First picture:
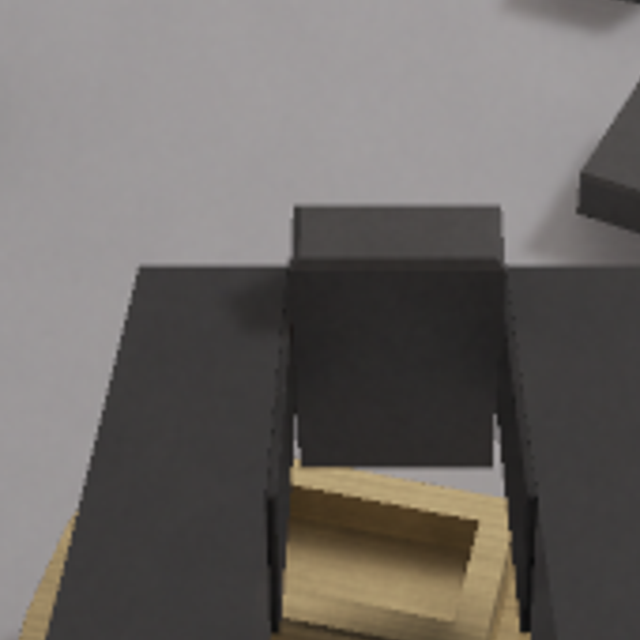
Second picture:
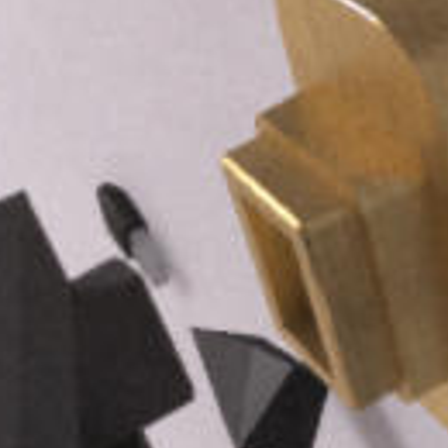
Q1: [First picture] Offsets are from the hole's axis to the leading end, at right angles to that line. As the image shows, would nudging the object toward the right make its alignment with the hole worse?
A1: Yes
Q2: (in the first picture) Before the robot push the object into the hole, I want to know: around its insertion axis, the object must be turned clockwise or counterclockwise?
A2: Clockwise
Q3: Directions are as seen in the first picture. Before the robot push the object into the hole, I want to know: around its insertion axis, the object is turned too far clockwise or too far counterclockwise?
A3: Too far counterclockwise
